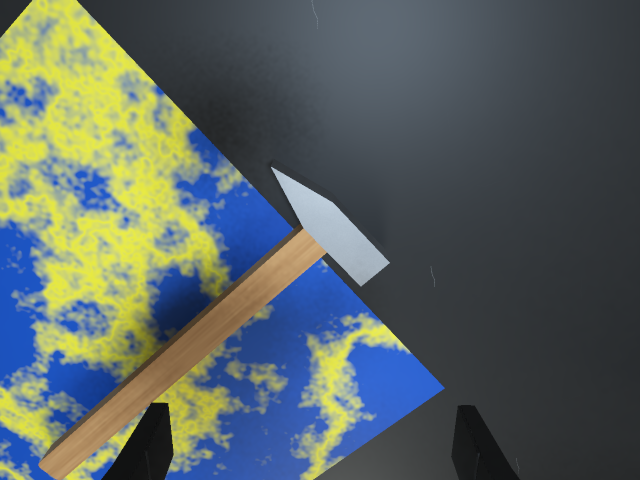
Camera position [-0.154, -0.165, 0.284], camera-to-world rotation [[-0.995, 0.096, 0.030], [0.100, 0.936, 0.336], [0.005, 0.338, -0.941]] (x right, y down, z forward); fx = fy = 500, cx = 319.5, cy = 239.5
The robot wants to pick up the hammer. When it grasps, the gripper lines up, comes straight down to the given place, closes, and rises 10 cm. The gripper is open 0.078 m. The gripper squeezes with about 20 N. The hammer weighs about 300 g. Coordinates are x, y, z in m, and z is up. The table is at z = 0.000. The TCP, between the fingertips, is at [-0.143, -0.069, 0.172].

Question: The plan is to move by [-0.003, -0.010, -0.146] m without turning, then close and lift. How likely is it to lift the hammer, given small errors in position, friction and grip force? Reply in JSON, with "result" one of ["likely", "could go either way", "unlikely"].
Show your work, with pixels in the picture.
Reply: Open fingertips: [248, 227] and [391, 229]
Their height above the table: 0.026 m
Way in: clear.
Between the pads: nothing. They close 0.004 m short of it.
Answer: {"result": "unlikely"}
